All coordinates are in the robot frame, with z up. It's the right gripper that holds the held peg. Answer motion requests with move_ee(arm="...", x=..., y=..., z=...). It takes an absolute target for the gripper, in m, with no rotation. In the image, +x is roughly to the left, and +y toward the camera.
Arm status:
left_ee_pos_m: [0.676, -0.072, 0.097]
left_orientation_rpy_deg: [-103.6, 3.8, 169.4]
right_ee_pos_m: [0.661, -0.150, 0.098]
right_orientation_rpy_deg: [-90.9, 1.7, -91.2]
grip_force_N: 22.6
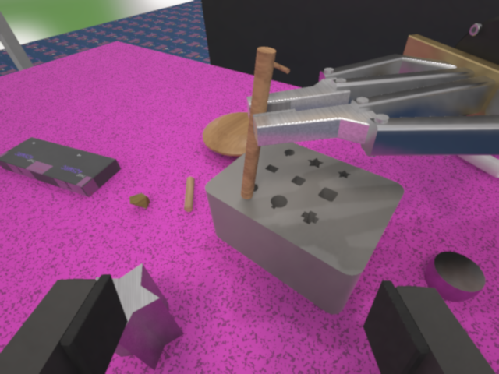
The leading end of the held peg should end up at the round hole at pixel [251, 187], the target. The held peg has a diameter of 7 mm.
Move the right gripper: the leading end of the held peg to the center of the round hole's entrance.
move_ee(arm="right", x=0.657, y=-0.159, z=0.095)
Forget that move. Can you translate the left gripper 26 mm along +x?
move_ee(arm="left", x=0.702, y=-0.072, z=0.097)
